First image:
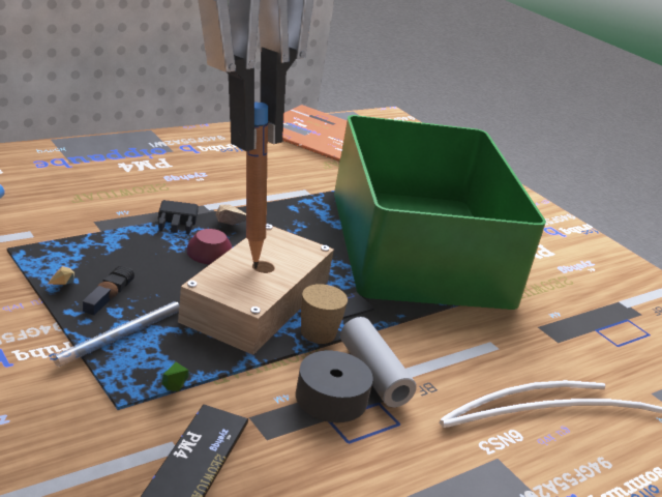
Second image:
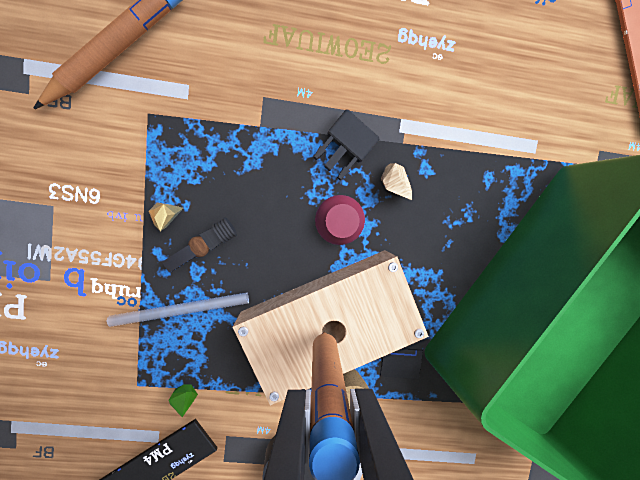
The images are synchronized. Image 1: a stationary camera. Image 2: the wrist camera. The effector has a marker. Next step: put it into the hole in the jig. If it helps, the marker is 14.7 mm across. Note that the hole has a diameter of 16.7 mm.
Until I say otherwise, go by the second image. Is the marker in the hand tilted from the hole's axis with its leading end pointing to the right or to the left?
Right

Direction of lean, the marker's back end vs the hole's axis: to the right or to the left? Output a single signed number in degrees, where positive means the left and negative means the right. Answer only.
2

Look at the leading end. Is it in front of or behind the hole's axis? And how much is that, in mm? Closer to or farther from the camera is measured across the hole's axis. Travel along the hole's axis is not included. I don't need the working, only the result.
In front, 1.9 mm

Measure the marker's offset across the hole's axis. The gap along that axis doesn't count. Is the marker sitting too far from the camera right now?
No

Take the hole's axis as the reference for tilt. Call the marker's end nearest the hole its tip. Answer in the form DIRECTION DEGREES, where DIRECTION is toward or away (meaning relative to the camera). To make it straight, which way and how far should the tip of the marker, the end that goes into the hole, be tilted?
toward 7

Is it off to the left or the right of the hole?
left
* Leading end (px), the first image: (255, 268)
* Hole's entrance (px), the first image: (263, 266)
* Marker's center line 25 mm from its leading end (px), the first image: (256, 238)
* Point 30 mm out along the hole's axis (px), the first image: (268, 231)
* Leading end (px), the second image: (323, 332)
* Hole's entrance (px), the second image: (333, 332)
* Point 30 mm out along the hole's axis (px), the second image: (339, 353)
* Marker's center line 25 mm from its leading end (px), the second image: (324, 345)
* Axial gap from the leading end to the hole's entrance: 0.2 mm
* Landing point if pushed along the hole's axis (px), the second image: (323, 332)
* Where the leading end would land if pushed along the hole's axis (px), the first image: (255, 268)

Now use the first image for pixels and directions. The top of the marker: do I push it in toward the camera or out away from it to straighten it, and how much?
In toward the camera, 2 degrees

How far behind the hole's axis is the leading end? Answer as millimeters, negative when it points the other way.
-4.3

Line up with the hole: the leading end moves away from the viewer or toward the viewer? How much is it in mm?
Away, 4.3 mm
